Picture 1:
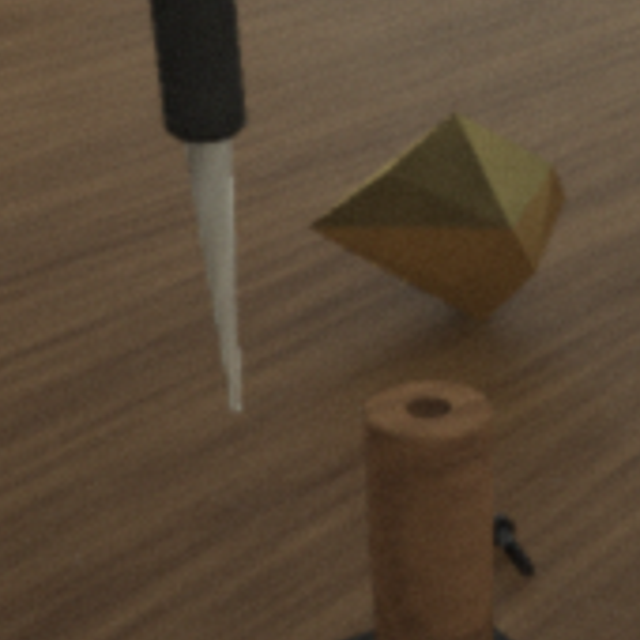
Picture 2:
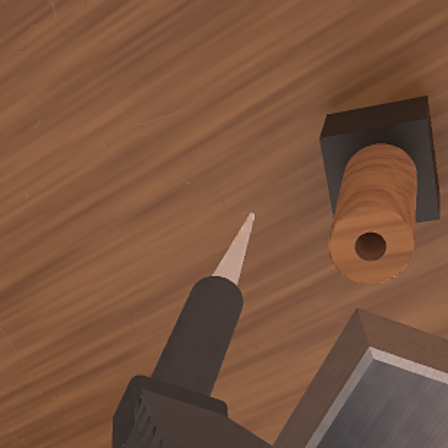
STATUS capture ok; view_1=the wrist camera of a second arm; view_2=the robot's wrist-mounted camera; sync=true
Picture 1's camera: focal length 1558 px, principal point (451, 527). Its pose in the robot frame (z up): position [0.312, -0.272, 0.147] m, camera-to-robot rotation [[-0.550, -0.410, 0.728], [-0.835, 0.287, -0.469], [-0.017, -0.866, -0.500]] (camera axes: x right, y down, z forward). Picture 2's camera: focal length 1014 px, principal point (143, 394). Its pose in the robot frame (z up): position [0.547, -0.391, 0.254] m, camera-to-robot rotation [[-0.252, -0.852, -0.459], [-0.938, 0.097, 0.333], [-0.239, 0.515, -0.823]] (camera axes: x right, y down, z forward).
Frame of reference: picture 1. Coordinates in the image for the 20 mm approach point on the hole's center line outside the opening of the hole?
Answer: (423, 260)
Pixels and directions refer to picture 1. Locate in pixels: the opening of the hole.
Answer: (427, 407)
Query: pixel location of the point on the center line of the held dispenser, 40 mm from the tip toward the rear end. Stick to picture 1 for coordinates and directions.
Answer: (203, 98)
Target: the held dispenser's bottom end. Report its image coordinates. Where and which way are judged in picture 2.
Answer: (251, 215)
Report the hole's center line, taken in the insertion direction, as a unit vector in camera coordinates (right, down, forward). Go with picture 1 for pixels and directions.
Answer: [0.02, 0.87, 0.50]
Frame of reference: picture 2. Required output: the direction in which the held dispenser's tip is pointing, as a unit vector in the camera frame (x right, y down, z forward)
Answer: [0.25, -0.54, 0.80]
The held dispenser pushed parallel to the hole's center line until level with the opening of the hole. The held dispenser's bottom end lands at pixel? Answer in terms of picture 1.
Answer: (236, 420)
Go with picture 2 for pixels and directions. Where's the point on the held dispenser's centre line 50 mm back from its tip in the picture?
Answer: (200, 337)
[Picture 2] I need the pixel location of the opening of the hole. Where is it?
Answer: (370, 246)
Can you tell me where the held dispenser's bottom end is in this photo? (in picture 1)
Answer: (235, 409)
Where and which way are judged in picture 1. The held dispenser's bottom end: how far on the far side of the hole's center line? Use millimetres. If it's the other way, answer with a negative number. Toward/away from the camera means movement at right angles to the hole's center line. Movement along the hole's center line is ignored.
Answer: -0.7
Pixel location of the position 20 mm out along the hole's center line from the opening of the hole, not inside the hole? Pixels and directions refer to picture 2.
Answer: (364, 289)
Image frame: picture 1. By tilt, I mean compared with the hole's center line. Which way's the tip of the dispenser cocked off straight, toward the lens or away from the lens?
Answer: Away
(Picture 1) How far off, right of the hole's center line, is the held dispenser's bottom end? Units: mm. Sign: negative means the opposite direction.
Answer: -24.6
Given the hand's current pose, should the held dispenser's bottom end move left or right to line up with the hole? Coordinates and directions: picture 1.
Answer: right
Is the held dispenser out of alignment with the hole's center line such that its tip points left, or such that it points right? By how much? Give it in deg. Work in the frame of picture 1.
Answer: 0°
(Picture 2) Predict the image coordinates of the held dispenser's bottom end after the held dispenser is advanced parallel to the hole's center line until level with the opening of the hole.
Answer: (253, 212)
